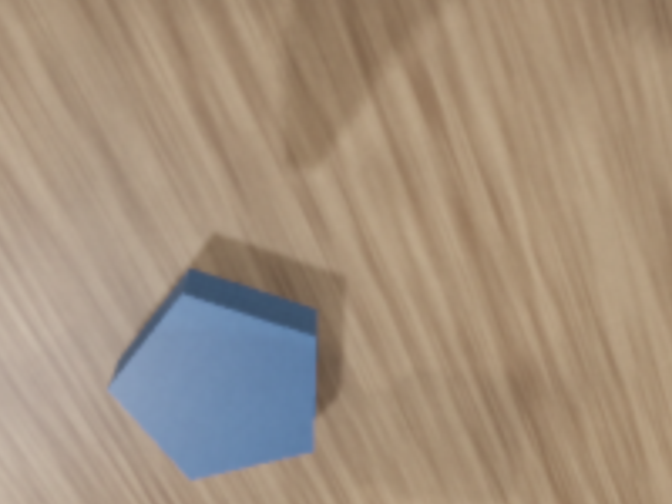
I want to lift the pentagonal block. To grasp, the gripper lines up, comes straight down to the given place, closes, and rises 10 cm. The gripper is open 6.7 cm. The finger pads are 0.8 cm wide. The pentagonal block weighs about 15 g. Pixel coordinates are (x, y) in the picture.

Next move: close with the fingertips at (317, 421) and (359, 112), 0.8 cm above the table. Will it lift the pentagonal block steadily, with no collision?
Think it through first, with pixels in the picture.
Way in: a finger hits the pentagonal block at (299, 429).
Answer: No.
